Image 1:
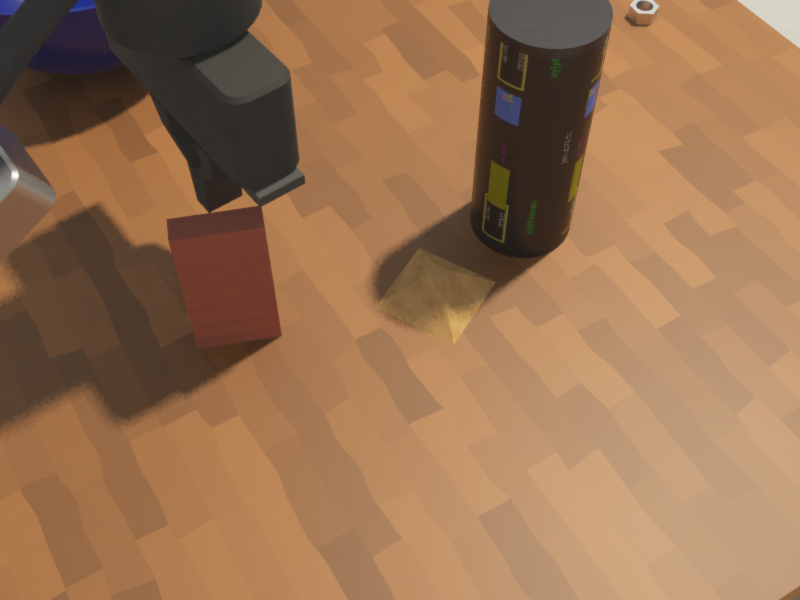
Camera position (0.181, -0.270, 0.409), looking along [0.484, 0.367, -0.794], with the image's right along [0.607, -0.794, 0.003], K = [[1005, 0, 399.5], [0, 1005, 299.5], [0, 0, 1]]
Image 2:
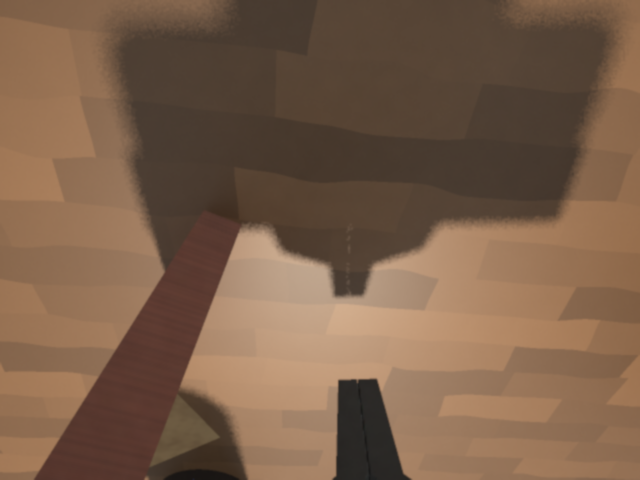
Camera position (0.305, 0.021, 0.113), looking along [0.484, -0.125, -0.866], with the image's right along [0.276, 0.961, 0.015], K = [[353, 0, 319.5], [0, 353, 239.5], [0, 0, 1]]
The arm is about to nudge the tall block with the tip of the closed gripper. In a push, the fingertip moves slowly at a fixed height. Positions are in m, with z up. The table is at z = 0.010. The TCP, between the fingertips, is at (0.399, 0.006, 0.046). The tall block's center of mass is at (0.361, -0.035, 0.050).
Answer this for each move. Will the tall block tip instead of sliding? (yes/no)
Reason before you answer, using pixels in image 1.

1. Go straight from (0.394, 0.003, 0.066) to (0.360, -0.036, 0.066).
Center of mass: (228, 281)
Path: (212, 178) to (222, 260)
The push is 0.056 m up, and the edge of the base is 0.006 m past the center of mass.
Tipping takes table friction over about 0.1, and most tables have more.
Answer: yes
